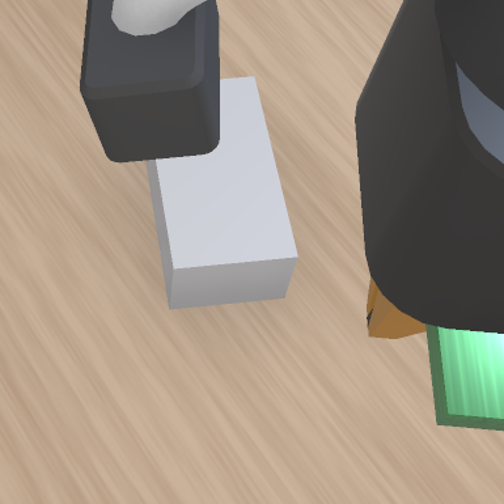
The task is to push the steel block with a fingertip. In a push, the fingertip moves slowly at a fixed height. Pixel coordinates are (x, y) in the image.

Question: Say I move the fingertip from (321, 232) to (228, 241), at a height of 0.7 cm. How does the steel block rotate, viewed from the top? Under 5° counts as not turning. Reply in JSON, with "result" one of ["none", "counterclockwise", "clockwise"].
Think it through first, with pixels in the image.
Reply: In the image, it goes mostly left.
The center of mass is at (212, 190). Projected to the push's height, it's at (210, 202).
The push's line passes below the center of mass.
Pushing left, below the center of mass, turns it clockwise.
Answer: {"result": "clockwise"}
